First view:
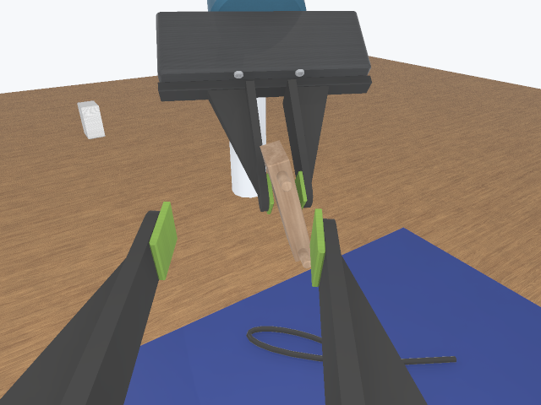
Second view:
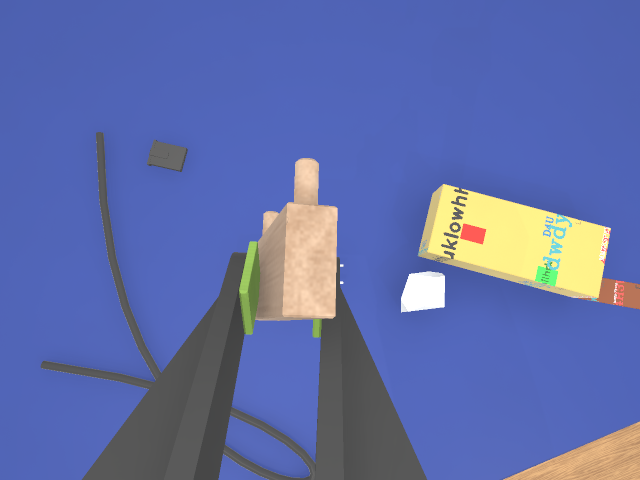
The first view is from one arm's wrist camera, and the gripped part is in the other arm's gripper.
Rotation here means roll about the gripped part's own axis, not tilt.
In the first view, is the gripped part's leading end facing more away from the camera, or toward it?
Toward

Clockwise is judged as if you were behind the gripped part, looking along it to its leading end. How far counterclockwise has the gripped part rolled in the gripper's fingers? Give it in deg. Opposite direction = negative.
-15
